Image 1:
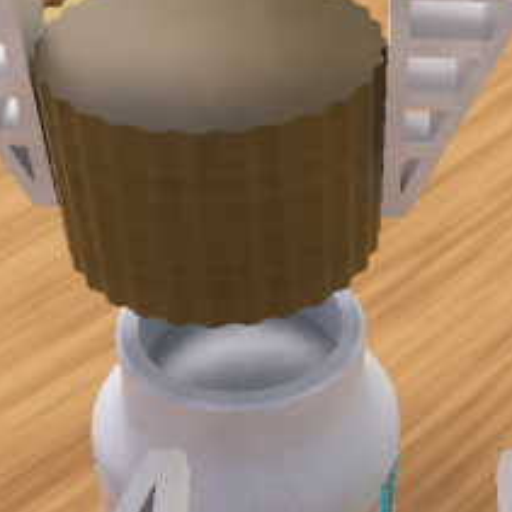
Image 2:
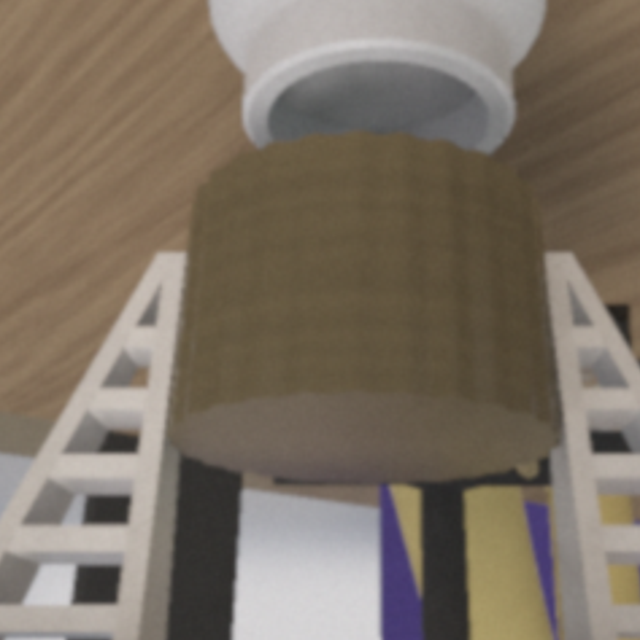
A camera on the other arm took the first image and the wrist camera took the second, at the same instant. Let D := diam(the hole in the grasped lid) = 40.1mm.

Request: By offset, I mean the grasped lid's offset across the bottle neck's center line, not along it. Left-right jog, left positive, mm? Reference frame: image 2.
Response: -1.7 mm

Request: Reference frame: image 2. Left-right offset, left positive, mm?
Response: 1.7 mm

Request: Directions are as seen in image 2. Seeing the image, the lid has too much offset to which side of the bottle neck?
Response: The left

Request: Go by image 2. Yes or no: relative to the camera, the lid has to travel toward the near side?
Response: No

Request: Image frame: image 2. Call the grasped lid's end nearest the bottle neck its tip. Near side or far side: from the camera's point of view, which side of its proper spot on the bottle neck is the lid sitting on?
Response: Near side

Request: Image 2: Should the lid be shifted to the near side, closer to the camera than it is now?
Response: No
